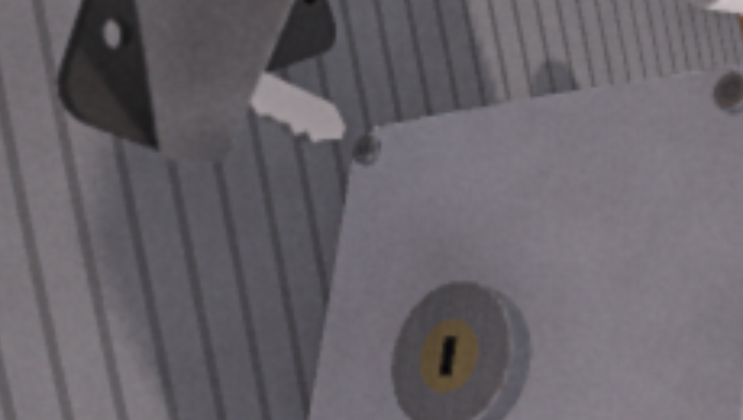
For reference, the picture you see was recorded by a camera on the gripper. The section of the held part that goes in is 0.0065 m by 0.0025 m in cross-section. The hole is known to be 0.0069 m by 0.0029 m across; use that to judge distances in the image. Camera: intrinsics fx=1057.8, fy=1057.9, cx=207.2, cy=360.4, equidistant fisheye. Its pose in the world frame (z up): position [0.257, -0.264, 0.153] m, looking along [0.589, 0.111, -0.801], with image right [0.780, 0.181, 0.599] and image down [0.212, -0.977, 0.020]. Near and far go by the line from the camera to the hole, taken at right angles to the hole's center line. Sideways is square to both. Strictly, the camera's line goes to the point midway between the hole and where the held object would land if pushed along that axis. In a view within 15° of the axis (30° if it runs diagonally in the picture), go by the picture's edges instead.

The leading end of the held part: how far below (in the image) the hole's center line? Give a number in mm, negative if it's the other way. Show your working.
Leading end at (337, 132), hole at (448, 355)
Gap along the axis ≈ 35.4 mm
Pushed straight in, it lands at (485, 206)
Its miss has a component of 151.7 px up in the image
Scale that way ≈ 5.97 px/mm
Offset = 151.7 / 5.97 = 25.4 mm
Final answer: -25.4
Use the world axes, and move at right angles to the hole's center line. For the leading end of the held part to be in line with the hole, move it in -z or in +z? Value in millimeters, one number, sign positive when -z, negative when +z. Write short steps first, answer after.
Move down in the image ≈ 25.4 mm, along [0.00, -0.94, -0.34]
Move away from the camera ≈ -5.3 mm, along [0.00, 0.34, -0.94]
z: 25.4 × -0.34 + -5.3 × -0.94 = -3.7 mm
Final answer: +3.7
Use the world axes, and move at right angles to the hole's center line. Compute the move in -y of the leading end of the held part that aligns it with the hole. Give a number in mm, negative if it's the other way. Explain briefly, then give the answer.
Move down in the image ≈ 25.4 mm, along [0.00, -0.94, -0.34]
Move away from the camera ≈ -5.3 mm, along [0.00, 0.34, -0.94]
y: 25.4 × -0.94 + -5.3 × 0.34 = -25.7 mm
Final answer: +25.7
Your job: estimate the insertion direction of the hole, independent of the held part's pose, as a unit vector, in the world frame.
[1.00, 0.00, 0.00]
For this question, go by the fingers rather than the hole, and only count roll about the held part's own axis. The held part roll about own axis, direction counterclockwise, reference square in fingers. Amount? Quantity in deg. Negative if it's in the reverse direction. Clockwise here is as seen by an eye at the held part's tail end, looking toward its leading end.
-31
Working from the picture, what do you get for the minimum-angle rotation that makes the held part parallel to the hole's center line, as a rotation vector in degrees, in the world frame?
[0, 2, 0]
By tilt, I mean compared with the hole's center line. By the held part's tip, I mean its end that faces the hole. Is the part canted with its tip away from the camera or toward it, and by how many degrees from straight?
Tip toward the camera, 2°
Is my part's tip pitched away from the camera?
No.
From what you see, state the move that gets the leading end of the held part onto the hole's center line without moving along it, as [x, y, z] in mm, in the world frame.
[0.0, -25.7, -3.5]
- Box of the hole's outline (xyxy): [438, 335, 457, 376]
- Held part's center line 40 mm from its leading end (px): (104, 30)
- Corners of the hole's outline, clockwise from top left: (444, 335), (457, 335), (451, 376), (438, 375)
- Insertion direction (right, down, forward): [0.78, 0.21, 0.59]
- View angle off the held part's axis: 54°
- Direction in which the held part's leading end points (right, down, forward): [0.80, 0.21, 0.56]
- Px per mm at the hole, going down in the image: 6.0
